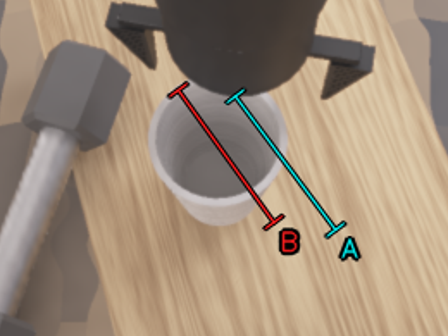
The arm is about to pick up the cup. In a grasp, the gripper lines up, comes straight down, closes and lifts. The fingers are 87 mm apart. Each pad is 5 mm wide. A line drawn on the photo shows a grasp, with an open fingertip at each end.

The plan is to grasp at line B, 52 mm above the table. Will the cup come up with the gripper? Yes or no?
Yes
